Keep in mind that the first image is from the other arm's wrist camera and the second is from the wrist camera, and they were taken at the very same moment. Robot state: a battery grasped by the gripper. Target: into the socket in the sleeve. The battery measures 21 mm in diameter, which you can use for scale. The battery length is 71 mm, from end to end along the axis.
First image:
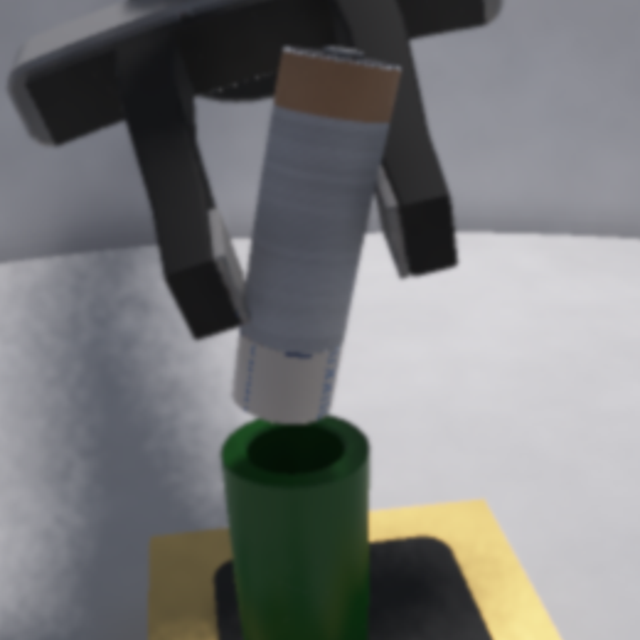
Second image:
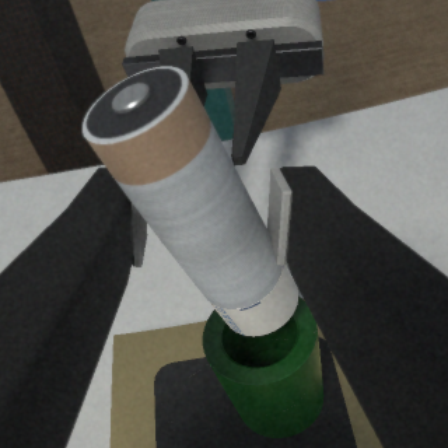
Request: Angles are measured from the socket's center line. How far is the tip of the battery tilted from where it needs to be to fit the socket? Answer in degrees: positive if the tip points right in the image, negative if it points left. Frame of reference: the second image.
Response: +9.5°

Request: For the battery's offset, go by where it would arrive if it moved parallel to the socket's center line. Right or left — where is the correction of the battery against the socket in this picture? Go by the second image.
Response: Left

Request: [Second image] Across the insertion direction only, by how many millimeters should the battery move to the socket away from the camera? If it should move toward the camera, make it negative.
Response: -2 mm

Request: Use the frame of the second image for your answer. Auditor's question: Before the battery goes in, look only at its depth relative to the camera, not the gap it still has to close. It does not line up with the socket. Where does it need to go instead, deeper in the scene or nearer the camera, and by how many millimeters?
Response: Nearer the camera, 2 mm

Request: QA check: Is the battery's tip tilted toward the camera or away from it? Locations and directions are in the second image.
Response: The tip is tilted 2.1° toward the camera.

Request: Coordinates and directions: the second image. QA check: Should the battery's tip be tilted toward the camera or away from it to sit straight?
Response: The tip should be tilted 2.1° away from the camera.
